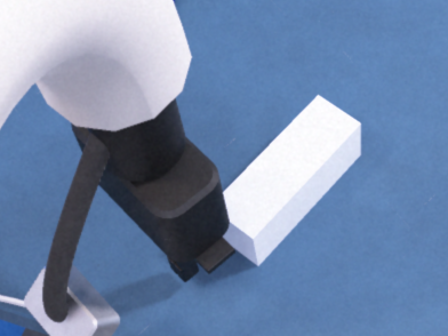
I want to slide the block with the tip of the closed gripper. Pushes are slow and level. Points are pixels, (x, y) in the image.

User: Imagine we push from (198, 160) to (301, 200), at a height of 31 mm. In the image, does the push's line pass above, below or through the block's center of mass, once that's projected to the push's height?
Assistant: Below it

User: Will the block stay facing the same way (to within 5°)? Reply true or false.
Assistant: false
